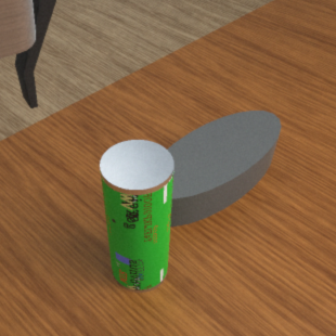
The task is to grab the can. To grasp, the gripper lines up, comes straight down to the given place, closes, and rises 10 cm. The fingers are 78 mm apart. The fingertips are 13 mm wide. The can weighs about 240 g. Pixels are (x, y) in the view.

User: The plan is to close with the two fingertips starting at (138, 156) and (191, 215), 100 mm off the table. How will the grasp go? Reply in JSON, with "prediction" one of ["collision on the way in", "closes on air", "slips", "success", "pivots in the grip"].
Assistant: {"prediction": "slips"}
